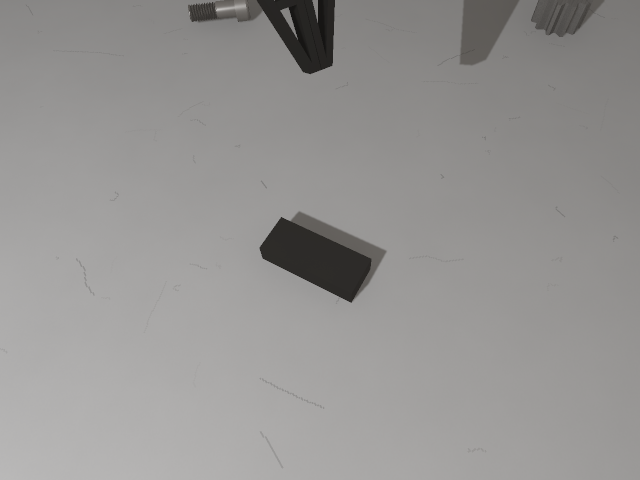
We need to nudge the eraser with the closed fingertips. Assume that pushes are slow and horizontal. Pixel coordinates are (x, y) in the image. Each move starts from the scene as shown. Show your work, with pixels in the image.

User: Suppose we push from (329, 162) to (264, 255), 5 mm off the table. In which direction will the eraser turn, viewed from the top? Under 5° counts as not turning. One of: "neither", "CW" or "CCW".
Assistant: Center of mass: (315, 258)
Looking along the push, its line passes 24 mm right of the center of mass.
Pushing on the right turns it counterclockwise.
Answer: CCW

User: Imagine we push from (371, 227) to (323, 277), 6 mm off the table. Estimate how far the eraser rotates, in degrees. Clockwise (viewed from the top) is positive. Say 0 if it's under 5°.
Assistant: Center of mass: (315, 258)
Looking along the push, its line passes 11 mm left of the center of mass.
Pushing on the left turns it clockwise.
Answer: 39

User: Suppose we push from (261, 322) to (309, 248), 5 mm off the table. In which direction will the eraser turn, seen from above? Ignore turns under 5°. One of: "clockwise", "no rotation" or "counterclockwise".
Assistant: Center of mass: (315, 258)
Looking along the push, its line passes 6 mm left of the center of mass.
Pushing on the left turns it clockwise.
Answer: clockwise

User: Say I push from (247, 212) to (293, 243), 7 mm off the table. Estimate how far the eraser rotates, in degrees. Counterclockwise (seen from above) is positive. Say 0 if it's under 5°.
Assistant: Center of mass: (315, 258)
The line of the push goes through the center of mass.
That leaves almost no lever to turn it.
Answer: 0

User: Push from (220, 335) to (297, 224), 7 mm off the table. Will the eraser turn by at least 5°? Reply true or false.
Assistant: Center of mass: (315, 258)
Looking along the push, its line passes 18 mm left of the center of mass.
Pushing on the left turns it clockwise.
Answer: true
